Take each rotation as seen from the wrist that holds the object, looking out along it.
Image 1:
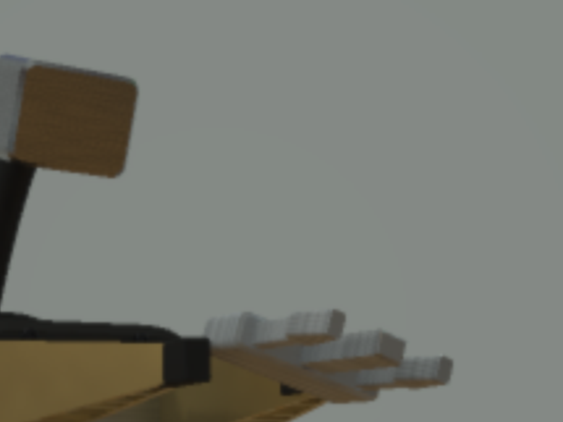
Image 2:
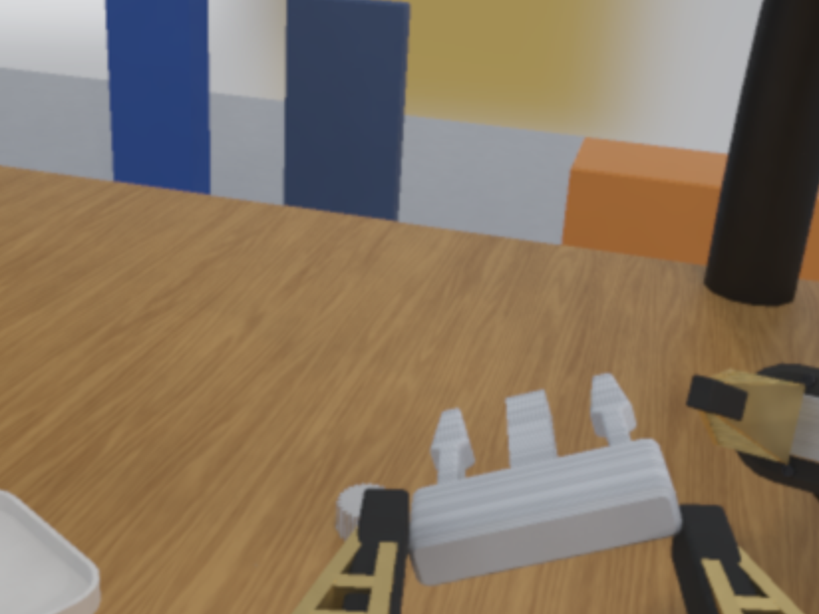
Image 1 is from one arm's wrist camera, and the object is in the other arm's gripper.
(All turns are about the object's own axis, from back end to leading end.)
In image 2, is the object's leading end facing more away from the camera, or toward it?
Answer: Away
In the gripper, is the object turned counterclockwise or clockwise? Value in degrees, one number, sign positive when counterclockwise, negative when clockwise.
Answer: 17.2
